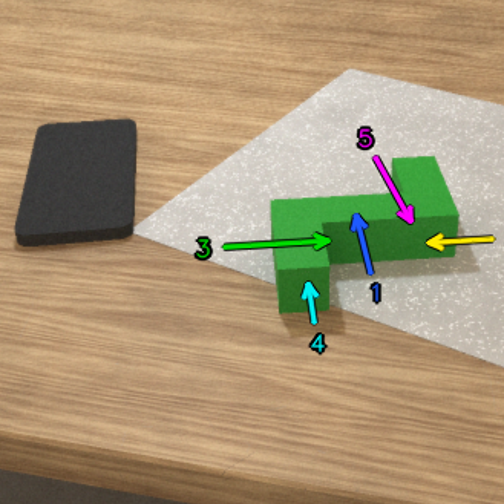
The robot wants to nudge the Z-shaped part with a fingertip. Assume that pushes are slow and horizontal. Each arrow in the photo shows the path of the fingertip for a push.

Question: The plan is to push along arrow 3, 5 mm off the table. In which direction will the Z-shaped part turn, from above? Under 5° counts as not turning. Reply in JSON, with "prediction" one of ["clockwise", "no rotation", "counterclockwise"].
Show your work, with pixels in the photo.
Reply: The push goes from (224, 246) to (327, 240).
In the photo, it goes mostly right.
The center of mass is at (363, 228). Projected to the push's height, it's at (362, 242).
The push's line passes through the center of mass.
Pushing right, through the center of mass, slides it with almost no turn.
Answer: {"prediction": "no rotation"}
